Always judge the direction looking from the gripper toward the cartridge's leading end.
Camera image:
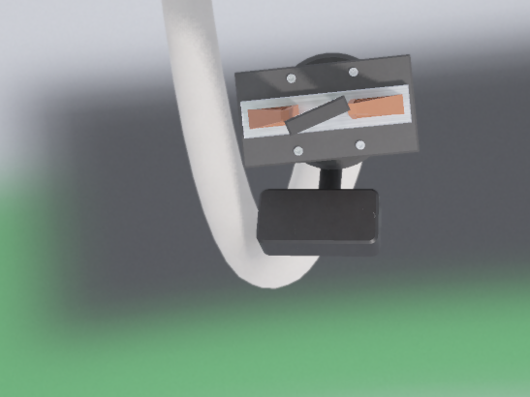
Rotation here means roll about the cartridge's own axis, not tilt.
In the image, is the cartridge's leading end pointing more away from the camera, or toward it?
Toward
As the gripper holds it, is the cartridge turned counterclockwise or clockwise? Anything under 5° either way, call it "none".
Clockwise
